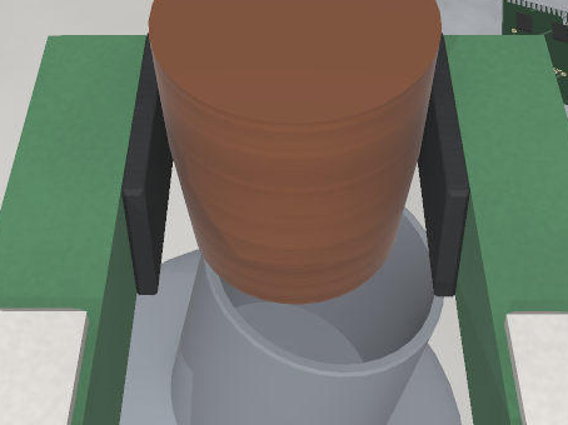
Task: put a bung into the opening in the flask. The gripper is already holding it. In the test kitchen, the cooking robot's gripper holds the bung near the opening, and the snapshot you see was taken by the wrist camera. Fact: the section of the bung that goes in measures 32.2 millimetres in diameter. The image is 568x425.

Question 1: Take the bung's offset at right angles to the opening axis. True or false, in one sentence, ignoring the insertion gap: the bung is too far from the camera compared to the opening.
False, it is not too far from the camera.

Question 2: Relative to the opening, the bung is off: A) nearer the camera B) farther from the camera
A

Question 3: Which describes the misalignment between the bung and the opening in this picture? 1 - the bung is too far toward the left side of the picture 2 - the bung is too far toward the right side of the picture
1

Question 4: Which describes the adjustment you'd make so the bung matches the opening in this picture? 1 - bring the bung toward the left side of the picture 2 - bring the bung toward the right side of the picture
2

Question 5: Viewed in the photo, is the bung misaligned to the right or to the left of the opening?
Left

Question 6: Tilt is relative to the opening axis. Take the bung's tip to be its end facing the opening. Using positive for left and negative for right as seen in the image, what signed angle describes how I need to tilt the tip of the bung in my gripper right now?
11°

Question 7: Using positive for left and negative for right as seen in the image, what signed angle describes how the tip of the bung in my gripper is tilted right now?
-11°

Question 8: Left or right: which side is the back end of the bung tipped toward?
Left
